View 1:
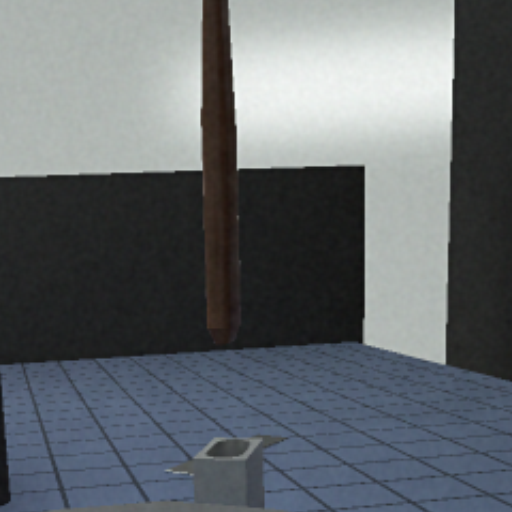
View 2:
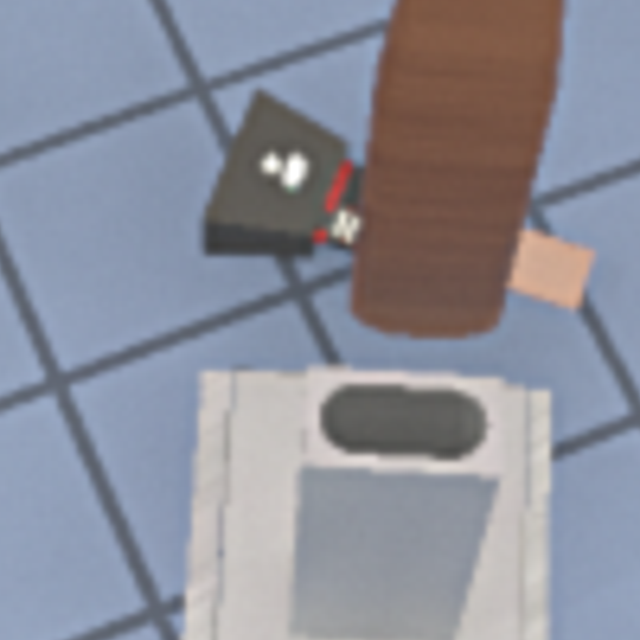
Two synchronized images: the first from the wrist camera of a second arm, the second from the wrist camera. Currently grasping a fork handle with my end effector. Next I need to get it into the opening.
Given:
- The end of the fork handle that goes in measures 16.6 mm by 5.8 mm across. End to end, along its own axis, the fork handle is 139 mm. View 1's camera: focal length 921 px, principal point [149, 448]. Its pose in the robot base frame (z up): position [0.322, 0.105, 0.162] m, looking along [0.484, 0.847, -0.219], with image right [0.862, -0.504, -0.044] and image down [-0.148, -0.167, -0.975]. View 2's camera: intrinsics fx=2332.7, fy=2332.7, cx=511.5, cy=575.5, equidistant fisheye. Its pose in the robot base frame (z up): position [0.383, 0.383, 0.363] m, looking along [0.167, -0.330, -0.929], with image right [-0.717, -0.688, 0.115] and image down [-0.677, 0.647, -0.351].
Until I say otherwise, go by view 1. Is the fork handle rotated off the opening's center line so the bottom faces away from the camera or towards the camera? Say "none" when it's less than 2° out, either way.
none

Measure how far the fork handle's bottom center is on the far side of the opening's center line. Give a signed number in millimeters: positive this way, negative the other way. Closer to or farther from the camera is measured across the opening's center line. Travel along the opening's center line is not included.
0

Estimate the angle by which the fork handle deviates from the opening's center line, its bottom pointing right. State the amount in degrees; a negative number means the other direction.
0
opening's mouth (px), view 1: [229, 448]
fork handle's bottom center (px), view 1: [224, 341]
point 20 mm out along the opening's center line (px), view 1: [227, 368]
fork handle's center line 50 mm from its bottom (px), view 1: [219, 124]
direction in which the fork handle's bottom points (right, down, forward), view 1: [0.05, 0.97, 0.22]
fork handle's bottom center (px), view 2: [422, 324]
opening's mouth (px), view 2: [403, 421]
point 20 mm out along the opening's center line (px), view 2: [416, 347]
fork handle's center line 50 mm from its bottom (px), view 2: [467, 74]
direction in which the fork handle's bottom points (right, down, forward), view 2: [-0.11, 0.35, 0.93]
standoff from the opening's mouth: 26 mm
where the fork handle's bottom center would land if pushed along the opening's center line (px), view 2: [404, 424]
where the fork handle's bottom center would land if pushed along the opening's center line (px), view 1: [227, 448]

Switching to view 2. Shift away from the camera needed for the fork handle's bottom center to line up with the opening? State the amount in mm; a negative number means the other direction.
0
